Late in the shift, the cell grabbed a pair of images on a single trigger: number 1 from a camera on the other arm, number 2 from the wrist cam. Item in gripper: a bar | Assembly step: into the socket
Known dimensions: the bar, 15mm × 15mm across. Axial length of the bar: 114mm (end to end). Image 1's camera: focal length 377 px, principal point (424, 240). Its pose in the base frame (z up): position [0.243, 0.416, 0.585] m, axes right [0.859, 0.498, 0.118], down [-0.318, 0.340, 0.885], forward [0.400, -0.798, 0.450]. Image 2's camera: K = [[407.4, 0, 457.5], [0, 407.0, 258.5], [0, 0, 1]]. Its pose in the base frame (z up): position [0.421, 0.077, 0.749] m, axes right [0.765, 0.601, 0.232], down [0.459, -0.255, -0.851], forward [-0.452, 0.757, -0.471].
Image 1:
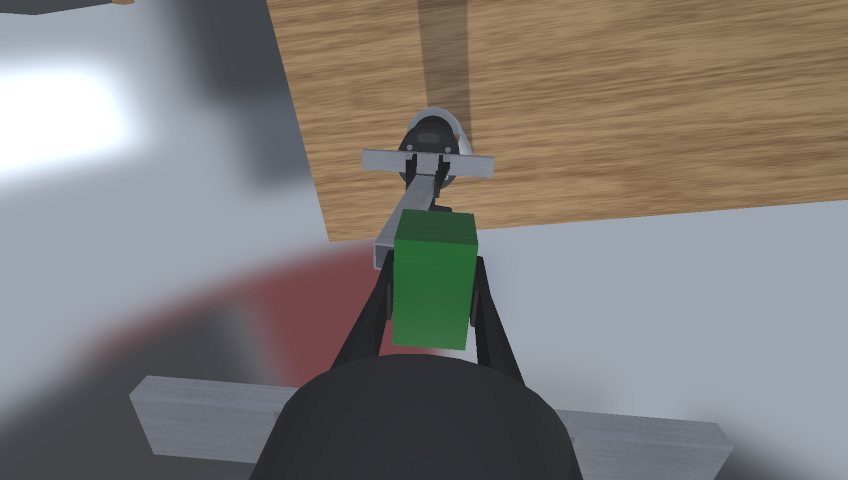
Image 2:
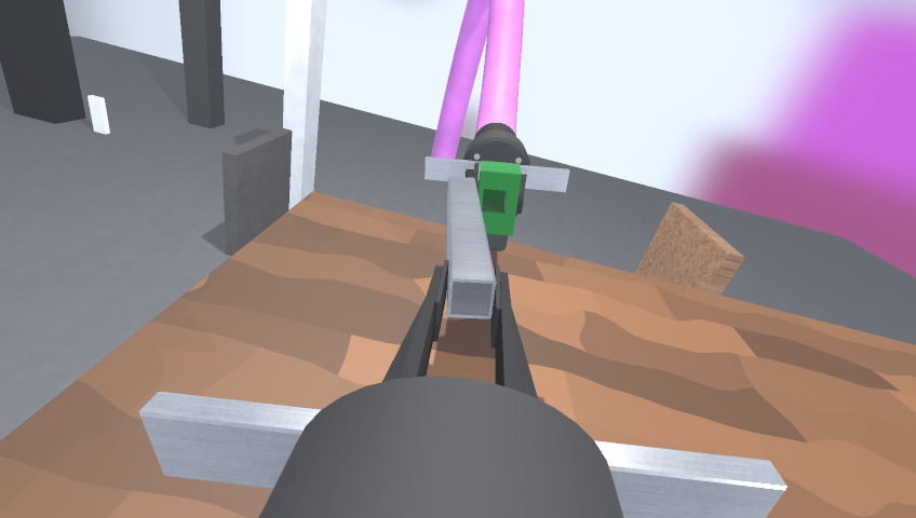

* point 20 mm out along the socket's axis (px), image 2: (494, 212)
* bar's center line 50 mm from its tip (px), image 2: (464, 223)
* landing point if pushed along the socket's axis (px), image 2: (464, 176)
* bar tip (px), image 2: (461, 189)
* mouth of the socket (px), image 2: (494, 201)
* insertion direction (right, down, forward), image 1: [-0.06, 0.44, -0.89]
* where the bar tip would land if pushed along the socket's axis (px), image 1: (378, 291)
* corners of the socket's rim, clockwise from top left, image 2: (483, 188), (507, 191), (504, 213), (481, 211)
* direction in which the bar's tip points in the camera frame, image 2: [-0.02, -0.46, 0.89]
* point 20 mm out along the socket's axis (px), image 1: (432, 241)
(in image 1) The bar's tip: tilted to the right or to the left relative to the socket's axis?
left
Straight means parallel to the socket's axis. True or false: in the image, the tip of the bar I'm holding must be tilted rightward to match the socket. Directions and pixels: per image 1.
True
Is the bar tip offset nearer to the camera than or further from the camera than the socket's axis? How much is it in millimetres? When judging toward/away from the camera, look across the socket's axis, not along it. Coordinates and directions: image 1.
further, 17.6 mm
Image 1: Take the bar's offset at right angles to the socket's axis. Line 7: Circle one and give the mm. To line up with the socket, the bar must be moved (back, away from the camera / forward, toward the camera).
Forward, toward the camera, 17.6 mm
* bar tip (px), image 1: (388, 257)
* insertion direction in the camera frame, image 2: [0.08, -0.45, 0.89]
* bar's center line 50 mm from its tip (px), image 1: (408, 218)
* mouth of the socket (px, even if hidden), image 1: (430, 264)
